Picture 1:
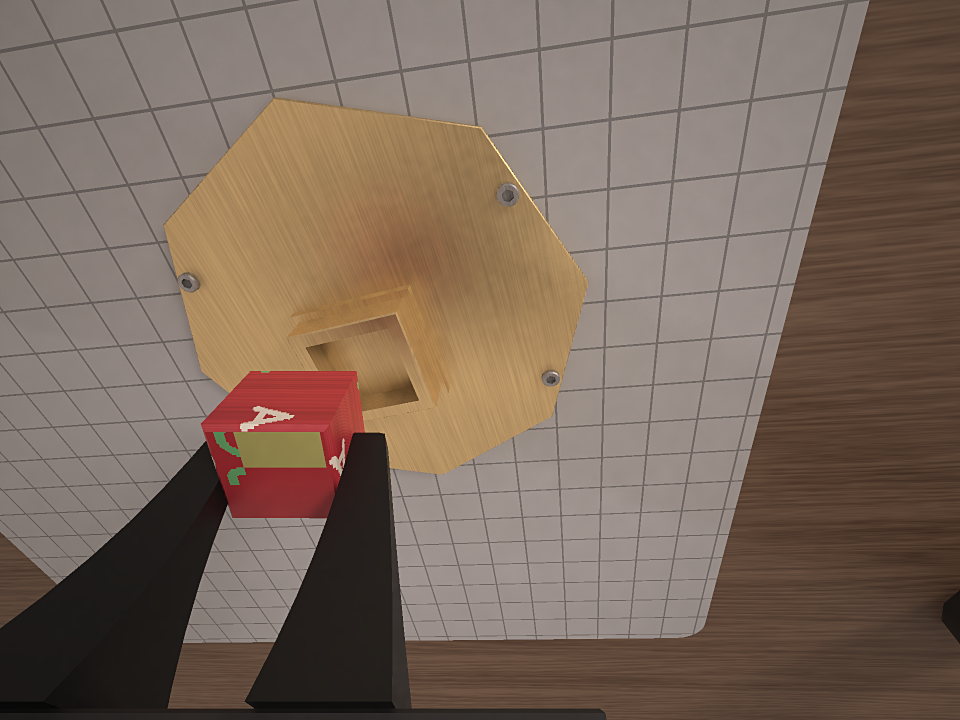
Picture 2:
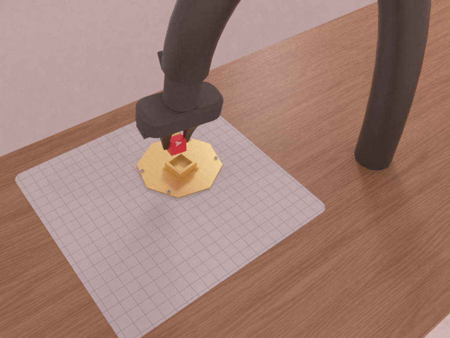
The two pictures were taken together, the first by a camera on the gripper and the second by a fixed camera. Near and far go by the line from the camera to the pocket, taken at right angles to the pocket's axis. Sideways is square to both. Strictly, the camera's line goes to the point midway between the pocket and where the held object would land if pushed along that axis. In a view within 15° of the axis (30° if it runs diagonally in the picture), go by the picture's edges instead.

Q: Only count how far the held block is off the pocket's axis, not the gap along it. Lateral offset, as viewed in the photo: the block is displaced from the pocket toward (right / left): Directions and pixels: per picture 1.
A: Left

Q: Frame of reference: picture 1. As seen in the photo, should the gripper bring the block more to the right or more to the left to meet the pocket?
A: It should bring it more to the right.
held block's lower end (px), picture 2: [175, 149]

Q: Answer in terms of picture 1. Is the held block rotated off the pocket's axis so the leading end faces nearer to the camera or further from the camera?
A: further

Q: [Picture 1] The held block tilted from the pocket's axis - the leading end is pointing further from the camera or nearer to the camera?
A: further
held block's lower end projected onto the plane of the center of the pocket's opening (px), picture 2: [175, 161]
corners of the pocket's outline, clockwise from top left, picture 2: [168, 162], [181, 153], [192, 162], [180, 171]
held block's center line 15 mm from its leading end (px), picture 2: [174, 140]
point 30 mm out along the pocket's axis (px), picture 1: [326, 454]

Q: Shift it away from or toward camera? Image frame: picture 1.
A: Away

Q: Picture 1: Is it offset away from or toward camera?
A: Toward
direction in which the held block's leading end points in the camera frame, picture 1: [0.00, -0.46, 0.89]
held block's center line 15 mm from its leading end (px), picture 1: [288, 456]

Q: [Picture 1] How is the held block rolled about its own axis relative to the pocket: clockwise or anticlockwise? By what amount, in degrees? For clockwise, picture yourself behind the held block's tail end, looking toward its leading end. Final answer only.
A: 16° clockwise

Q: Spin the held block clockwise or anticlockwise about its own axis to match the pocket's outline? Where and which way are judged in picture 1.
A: anticlockwise
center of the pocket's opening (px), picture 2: [180, 162]
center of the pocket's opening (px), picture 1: [364, 374]
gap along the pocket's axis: 22.1 mm
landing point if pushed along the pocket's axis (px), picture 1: [344, 359]
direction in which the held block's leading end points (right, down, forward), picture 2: [-0.03, 0.76, 0.65]
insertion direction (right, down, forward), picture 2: [-0.03, 0.69, 0.73]
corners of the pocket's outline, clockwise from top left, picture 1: [305, 347], [388, 328], [419, 400], [343, 415]
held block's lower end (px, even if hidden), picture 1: [313, 412]

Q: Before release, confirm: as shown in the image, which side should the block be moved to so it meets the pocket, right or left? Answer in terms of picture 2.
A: Right

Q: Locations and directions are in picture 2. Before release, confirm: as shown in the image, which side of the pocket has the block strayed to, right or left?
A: Left
